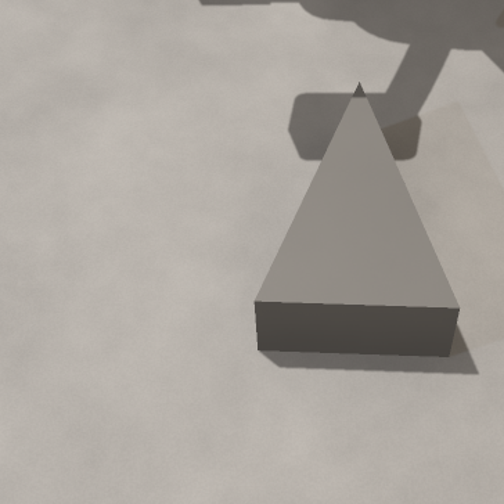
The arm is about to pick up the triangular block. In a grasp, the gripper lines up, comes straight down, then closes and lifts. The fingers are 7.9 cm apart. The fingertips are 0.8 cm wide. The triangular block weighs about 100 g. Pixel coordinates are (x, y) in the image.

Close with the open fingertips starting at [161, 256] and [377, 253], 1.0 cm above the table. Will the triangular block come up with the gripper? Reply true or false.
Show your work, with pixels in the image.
Way in: a finger hits the triangular block at [394, 208].
Answer: false
